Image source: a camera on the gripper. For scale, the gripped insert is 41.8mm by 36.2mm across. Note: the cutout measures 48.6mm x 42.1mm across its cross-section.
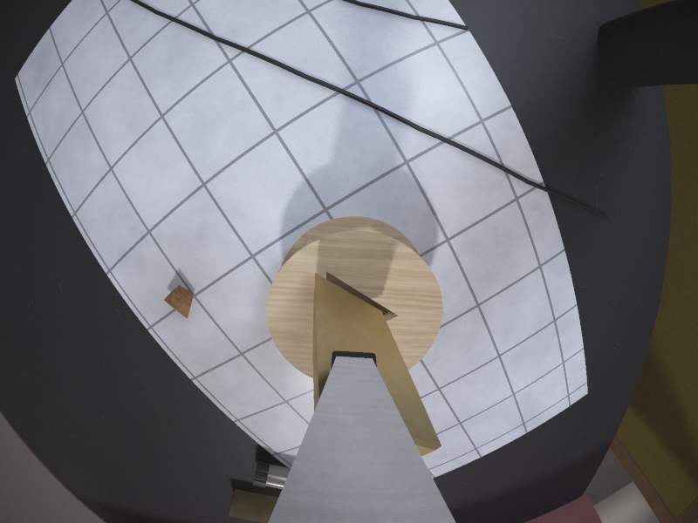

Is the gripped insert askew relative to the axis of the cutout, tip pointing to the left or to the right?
Left

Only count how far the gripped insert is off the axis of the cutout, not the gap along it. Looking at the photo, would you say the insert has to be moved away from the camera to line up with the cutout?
Yes

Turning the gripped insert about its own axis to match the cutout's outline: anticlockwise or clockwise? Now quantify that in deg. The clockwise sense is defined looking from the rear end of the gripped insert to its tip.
0.3° clockwise

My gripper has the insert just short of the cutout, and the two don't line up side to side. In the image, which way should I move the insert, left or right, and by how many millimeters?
Right, 6.9 mm

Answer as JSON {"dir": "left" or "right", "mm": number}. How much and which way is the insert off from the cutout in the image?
{"dir": "left", "mm": 6.9}

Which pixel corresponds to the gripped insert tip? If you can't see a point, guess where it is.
x=336, y=309

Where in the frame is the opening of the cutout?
x=349, y=313

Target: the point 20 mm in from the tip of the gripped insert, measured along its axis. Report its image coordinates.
x=339, y=328

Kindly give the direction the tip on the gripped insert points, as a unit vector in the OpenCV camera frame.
[-0.11, -0.31, 0.95]

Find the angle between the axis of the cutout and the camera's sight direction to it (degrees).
28.8

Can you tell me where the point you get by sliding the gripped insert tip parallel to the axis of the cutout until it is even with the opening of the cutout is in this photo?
x=336, y=302
